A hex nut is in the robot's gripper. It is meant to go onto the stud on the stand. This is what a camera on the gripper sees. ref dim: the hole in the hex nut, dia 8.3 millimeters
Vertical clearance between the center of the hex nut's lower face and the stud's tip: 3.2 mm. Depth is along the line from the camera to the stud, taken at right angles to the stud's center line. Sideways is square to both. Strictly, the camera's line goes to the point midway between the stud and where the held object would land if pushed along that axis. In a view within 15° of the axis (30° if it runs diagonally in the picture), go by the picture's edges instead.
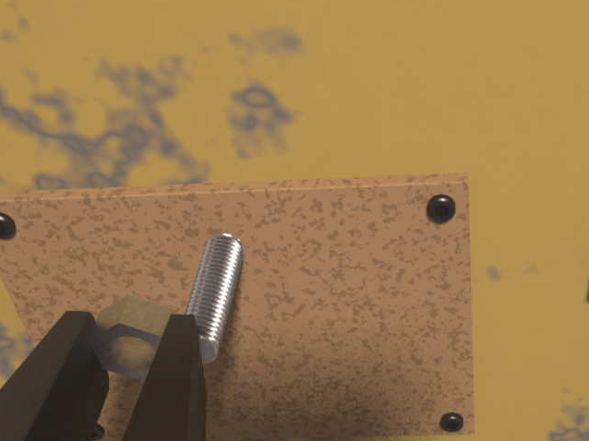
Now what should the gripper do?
Tilt the hex nut's back end 4° closer to the camera, pivoting on its leading end. Move the hex nut 10.2 mm right and 5.9 mm farther from the camera. Then guide it straight on.
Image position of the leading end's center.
x=142, y=324
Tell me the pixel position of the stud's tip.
x=195, y=351
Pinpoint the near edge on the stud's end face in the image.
x=200, y=337
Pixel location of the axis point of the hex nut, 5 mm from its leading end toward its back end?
x=135, y=345
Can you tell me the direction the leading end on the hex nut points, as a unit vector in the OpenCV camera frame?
[0.03, -0.72, 0.70]
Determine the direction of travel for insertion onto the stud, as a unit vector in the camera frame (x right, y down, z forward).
[0.02, -0.67, 0.75]
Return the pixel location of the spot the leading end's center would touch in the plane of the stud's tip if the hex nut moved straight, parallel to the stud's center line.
x=146, y=311
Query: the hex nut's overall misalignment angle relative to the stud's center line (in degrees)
4°
